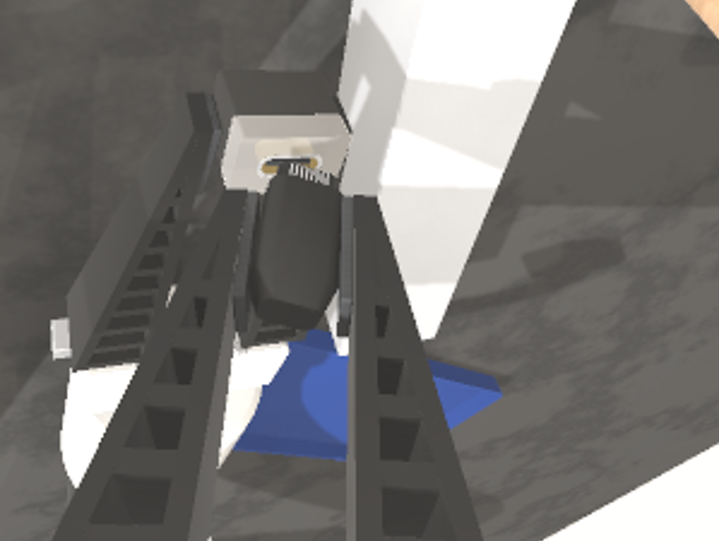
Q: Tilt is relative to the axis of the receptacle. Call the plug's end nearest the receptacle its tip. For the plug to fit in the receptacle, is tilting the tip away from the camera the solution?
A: No
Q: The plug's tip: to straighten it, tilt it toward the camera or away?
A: Toward, by 11°.
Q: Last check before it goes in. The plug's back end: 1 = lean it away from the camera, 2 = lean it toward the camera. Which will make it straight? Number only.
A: 1
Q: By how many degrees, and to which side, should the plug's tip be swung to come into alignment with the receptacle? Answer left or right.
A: 20 degrees, left
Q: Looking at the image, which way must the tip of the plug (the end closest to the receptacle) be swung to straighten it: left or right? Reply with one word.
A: left
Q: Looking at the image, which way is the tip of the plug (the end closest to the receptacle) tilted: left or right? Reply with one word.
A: right
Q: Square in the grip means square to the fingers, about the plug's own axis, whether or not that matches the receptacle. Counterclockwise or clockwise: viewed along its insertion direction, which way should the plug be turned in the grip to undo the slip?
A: It should be turned counterclockwise in the grip.
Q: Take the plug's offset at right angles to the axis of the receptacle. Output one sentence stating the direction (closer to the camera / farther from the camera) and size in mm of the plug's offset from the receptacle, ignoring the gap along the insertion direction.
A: The plug is 5.0 mm closer to the camera.
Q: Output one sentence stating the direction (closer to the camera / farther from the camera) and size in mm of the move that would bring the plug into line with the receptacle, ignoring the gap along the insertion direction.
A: Move it 5.0 mm farther from the camera.
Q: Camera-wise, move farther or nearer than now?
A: Farther
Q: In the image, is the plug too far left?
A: No
